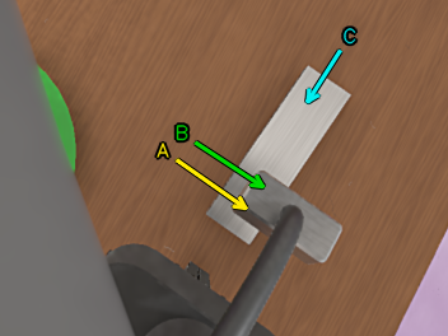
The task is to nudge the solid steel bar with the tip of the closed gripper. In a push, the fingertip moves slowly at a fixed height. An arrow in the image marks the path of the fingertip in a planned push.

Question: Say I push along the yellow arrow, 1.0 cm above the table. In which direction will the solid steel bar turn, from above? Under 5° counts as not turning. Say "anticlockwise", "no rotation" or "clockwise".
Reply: anticlockwise
